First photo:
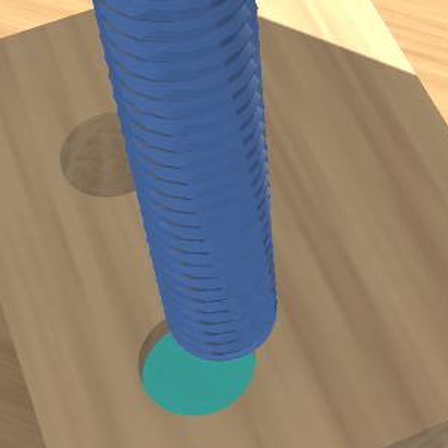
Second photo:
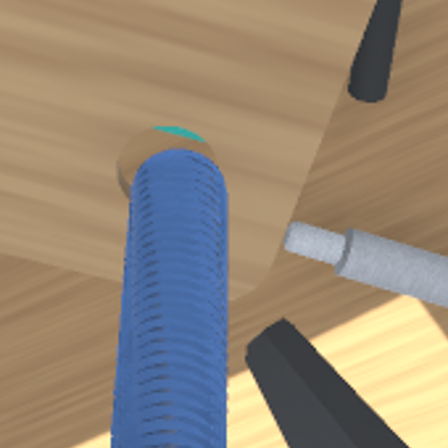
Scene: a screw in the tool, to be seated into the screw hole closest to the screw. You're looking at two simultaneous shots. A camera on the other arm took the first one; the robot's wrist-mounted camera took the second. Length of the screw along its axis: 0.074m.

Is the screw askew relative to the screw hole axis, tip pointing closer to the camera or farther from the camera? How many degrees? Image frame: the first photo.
Closer, 1 degree
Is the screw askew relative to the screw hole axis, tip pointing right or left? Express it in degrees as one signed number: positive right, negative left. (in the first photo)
-1
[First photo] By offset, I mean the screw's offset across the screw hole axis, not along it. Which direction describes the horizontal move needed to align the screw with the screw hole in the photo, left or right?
Left
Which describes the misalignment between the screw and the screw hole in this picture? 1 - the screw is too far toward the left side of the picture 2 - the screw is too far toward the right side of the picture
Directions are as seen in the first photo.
2
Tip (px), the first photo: (222, 313)
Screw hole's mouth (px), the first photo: (196, 360)
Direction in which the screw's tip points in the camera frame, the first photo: [0.02, 0.59, 0.81]
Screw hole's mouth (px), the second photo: (167, 171)
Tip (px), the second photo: (179, 189)
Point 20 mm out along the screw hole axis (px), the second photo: (165, 261)
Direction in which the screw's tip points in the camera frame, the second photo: [0.01, -0.69, 0.72]
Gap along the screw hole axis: 10 mm
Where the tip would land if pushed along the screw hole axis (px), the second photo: (179, 148)
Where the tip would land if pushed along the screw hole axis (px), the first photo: (229, 353)
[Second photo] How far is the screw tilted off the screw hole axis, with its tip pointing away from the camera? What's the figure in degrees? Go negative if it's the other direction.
1
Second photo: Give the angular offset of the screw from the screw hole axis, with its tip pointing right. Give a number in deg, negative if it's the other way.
1
